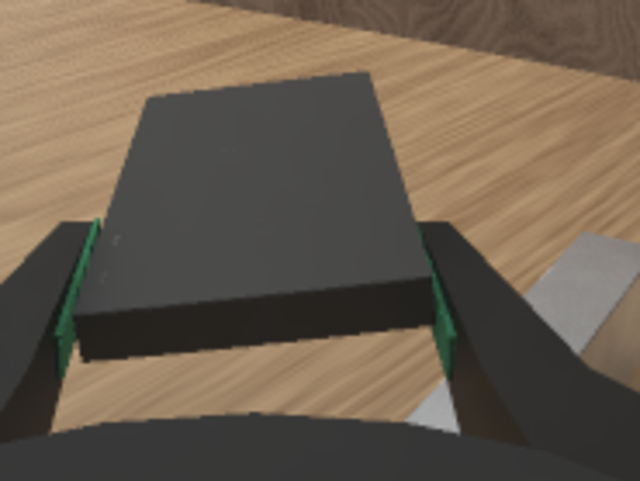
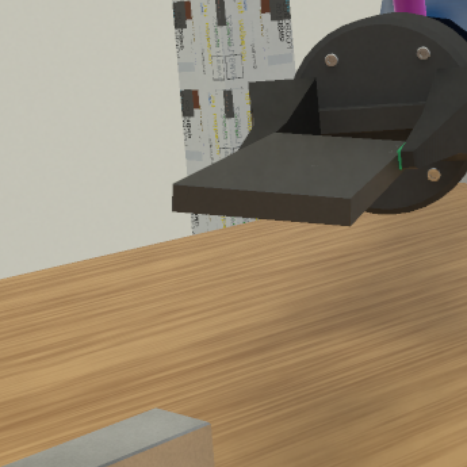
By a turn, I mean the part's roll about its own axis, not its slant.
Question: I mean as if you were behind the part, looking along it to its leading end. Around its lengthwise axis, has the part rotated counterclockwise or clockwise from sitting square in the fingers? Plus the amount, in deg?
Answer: Counterclockwise, 7°
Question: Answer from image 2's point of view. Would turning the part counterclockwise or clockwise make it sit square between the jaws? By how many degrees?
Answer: Counterclockwise, 7°
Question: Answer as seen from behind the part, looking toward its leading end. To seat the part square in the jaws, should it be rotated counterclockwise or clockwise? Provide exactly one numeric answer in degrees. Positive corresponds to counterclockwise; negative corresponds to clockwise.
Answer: -7
